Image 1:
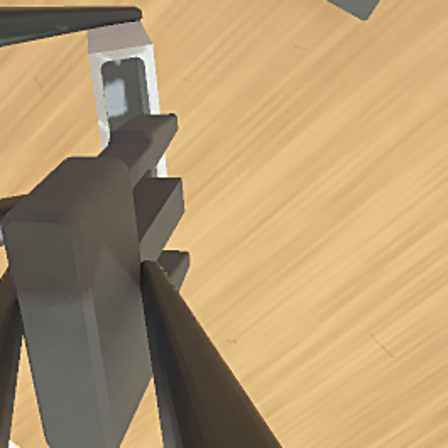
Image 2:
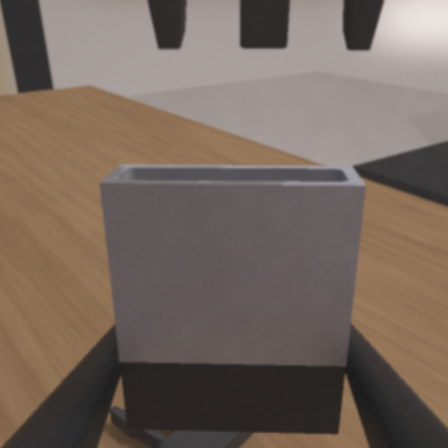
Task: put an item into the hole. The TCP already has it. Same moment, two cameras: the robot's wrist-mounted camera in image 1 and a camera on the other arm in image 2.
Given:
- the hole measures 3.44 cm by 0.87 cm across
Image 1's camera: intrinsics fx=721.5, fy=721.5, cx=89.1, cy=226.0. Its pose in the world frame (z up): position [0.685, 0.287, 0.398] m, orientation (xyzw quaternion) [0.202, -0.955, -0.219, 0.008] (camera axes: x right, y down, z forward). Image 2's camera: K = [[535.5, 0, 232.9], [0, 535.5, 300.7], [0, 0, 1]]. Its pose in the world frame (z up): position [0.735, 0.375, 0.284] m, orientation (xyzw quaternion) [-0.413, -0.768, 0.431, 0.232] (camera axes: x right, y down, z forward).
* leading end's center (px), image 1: (163, 193)
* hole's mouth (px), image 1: (132, 143)
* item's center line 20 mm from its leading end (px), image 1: (130, 243)
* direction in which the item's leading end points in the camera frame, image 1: [0.35, -0.43, 0.83]
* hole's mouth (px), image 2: (233, 174)
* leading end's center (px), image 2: (263, 39)
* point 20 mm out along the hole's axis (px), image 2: (233, 27)
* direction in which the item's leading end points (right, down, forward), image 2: [0.01, 0.67, 0.74]
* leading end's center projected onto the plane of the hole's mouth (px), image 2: (260, 168)
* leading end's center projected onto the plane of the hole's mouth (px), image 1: (154, 160)
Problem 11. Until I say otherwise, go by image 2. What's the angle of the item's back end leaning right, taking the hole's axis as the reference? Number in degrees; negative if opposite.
0
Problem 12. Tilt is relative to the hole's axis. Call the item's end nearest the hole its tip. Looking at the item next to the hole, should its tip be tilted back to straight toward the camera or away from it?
Its tip should be tilted back toward the camera.
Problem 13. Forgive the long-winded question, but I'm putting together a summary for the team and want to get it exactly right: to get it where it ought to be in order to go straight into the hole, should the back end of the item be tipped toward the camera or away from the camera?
Away
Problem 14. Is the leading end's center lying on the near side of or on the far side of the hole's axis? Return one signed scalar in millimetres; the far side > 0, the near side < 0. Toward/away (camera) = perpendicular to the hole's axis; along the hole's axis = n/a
4
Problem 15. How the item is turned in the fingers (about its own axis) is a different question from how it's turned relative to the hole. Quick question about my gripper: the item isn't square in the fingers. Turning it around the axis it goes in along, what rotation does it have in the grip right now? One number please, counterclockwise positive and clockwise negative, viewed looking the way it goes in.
8°
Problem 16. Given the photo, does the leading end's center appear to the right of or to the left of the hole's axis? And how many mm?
4 mm right
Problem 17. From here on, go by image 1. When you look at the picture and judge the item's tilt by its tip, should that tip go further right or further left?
The tip should go further left.
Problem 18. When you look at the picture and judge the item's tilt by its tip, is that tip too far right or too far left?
The tip is too far right.
